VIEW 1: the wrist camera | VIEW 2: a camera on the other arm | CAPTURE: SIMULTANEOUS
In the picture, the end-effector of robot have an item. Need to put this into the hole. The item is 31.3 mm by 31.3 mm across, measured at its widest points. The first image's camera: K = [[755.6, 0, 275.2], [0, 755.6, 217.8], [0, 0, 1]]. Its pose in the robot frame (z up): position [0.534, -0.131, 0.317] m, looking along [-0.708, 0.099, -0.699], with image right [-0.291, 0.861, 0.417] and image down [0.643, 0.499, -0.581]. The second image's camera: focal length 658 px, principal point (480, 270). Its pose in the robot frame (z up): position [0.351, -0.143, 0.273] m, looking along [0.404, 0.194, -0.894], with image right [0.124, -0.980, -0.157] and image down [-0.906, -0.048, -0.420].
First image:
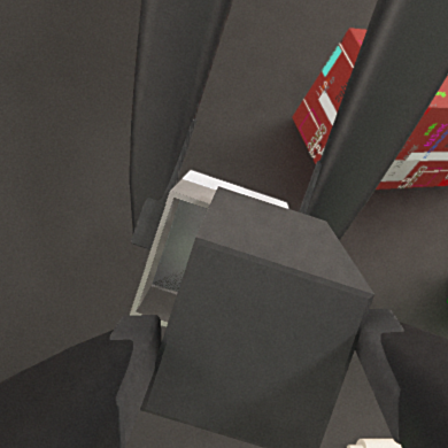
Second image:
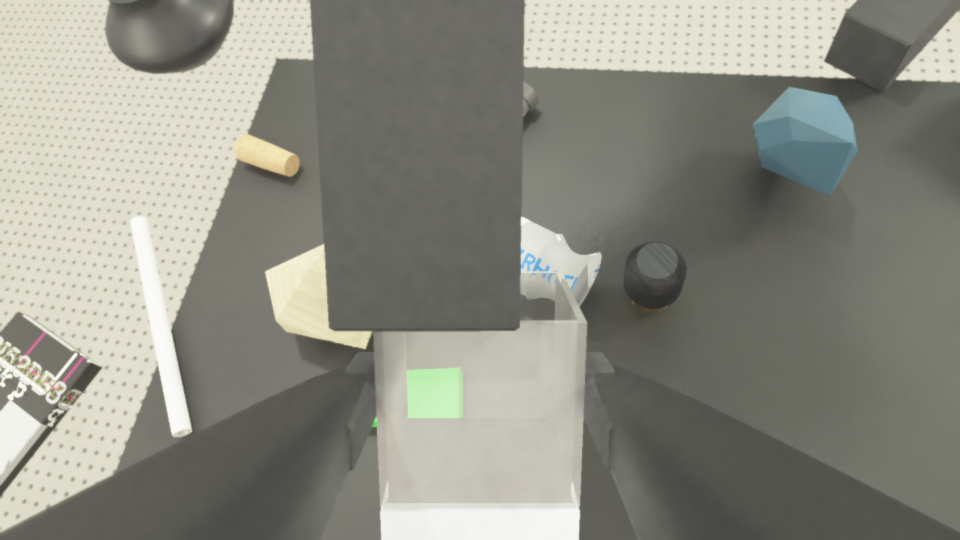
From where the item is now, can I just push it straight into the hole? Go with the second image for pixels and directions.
No. Move the item 10 mm to the right and 8 mm further from the camera. Then push it straight in.
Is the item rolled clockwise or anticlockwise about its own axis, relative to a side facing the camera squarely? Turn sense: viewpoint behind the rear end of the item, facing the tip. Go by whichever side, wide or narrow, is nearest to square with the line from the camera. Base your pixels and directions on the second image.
Clockwise
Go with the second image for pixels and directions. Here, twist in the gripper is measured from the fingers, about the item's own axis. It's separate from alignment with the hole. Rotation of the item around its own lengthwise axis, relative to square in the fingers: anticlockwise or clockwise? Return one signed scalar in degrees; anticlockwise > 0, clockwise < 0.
-20
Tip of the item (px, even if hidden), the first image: (254, 256)
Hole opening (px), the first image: (213, 274)
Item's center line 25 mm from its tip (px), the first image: (255, 275)
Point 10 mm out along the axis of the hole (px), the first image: (211, 282)
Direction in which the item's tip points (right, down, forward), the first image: [-0.03, -0.14, 0.99]
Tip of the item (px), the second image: (430, 305)
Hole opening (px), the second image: (480, 293)
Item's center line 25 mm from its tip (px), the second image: (428, 171)
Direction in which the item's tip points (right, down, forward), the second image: [0.00, 0.97, 0.24]
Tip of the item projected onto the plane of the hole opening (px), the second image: (430, 306)
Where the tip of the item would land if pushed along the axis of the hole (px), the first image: (254, 256)
